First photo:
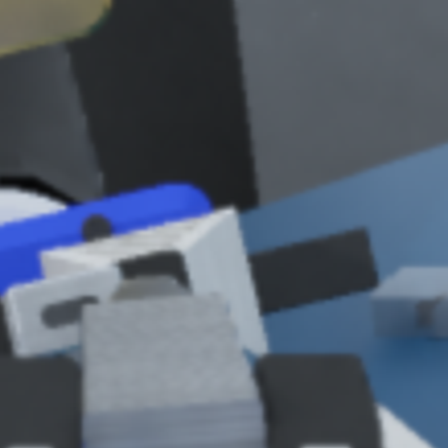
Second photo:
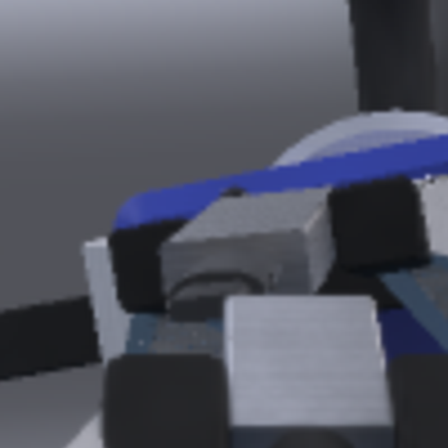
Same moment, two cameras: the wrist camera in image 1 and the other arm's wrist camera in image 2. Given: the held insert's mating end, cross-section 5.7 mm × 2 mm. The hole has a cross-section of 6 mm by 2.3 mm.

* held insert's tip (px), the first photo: [146, 287]
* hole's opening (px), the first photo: [71, 311]
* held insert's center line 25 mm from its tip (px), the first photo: [156, 343]
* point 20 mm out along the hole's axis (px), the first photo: [88, 302]
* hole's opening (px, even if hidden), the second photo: [298, 340]
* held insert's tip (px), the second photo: [204, 308]
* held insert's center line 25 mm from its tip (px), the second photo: [240, 267]
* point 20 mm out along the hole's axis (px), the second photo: [290, 251]
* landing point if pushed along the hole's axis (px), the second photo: [204, 333]
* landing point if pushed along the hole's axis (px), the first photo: [140, 290]
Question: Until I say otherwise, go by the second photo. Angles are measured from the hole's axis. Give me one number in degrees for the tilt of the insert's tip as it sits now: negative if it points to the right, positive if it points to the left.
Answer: +6.4°
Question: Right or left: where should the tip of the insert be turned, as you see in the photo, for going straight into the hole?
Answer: right
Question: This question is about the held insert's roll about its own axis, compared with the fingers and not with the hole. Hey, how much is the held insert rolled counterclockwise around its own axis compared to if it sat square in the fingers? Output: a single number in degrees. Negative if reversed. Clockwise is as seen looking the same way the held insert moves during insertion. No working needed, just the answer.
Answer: 4.7
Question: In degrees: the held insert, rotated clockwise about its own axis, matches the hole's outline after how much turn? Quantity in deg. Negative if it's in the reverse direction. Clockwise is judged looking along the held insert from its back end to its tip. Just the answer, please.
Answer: -7.4
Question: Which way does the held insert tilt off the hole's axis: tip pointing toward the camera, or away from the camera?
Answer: toward
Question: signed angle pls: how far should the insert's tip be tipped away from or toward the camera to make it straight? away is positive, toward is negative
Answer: +12.5°
